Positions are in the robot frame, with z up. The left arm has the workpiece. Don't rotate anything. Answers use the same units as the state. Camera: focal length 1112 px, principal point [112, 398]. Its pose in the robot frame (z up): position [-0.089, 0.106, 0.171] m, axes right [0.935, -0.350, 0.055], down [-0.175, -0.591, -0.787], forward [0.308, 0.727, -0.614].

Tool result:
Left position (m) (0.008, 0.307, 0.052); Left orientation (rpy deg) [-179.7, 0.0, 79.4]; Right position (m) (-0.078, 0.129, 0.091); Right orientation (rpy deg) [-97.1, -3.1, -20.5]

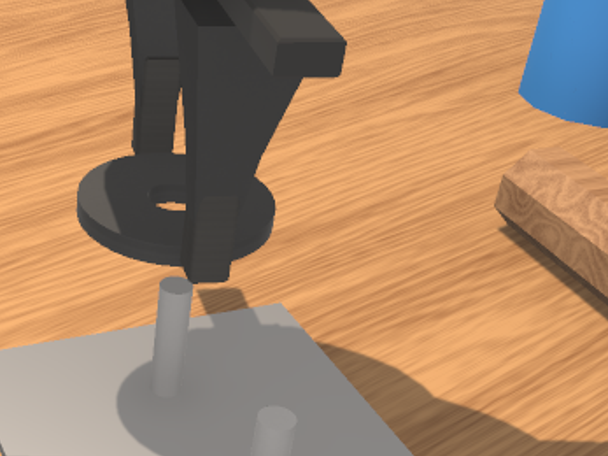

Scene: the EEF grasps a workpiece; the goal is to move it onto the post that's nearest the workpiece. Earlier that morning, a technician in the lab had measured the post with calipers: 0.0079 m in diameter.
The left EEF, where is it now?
(0.008, 0.307, 0.052)

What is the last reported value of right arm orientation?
[-97.1, -3.1, -20.5]

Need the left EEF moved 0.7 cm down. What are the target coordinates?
(0.008, 0.307, 0.045)
